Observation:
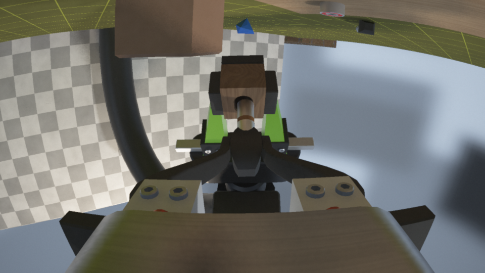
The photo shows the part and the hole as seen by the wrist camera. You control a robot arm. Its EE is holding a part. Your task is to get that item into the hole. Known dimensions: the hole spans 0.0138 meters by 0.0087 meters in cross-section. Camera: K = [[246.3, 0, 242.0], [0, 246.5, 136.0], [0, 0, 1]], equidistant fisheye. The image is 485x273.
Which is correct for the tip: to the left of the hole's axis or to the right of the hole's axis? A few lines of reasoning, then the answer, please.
Tip at [245, 106], hole at [243, 104]
Gap along the axis ≈ 0.1 mm
Pushed straight in, it lands at [245, 106]
Its miss has a component of 2.0 px to the right
Scale that way ≈ 1.92 px/mm
Offset = 2.0 / 1.92 = 1.0 mm
=> right
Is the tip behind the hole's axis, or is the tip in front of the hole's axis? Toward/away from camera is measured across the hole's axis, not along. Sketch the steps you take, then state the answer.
Tip at [245, 106], hole at [243, 104]
Gap along the axis ≈ 0.1 mm
Pushed straight in, it lands at [245, 106]
Its miss has a component of 1.6 px away from the viewer
Scale that way ≈ 1.11 px/mm
Offset = 1.6 / 1.11 = 1.4 mm
=> behind
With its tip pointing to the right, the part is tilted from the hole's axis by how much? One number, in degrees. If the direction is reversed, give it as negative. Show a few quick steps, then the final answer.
Tip at [245, 106]
30 mm back along its center line: [246, 159]
If it were straight, that would be at [246, 159]
The difference has a component of 0.0 px to the right
At about 2.16 px/mm, that's 0.0 / 2.16 = 0.0 mm
Its rear end leans asin(0.0 / 30) = 0° that way
=> 0
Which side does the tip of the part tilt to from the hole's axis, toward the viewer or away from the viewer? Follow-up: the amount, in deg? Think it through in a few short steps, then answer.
Tip at [245, 106]
30 mm back along its center line: [246, 159]
If it were straight, that would be at [246, 159]
The difference has a component of 0.0 px away from the viewer
At about 0.84 px/mm, that's 0.0 / 0.84 = 0.0 mm
Its rear end leans asin(0.0 / 30) = 0° that way
=> 0°
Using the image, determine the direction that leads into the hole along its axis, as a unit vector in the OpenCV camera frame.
[-0.01, -0.88, 0.47]
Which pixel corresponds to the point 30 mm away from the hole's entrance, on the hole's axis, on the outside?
[244, 158]
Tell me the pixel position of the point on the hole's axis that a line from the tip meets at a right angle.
[243, 104]
